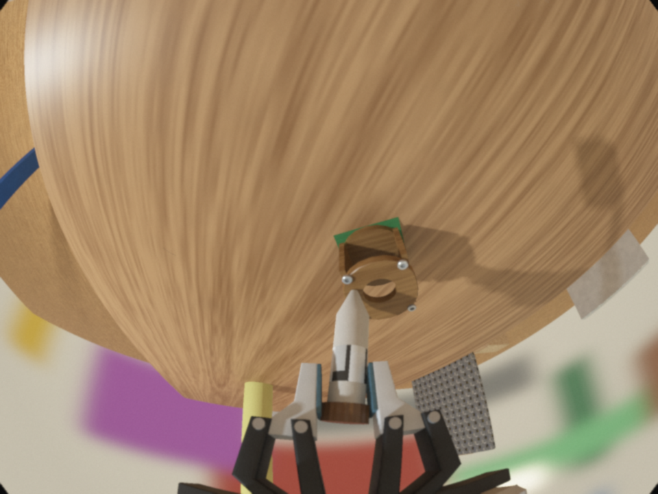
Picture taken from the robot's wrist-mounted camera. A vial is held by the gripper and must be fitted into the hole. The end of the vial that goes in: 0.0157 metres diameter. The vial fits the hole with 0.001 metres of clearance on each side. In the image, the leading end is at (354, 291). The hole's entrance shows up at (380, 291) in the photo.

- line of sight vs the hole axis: 47 deg
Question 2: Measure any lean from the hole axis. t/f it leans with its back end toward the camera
false
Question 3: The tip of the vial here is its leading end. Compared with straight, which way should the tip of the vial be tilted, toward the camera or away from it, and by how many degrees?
Away from the camera, 11°
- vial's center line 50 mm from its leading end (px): (347, 390)
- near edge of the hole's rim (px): (379, 279)
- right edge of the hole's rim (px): (397, 289)
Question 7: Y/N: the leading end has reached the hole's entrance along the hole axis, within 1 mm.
yes
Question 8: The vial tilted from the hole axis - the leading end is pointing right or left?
right
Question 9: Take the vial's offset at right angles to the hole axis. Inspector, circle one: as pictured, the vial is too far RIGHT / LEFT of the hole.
Left
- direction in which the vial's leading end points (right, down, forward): [0.10, -0.74, 0.67]
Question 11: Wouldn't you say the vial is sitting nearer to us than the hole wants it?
Yes
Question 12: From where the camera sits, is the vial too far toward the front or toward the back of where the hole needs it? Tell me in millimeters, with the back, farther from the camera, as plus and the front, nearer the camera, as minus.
-2.6 mm
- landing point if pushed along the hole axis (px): (354, 291)
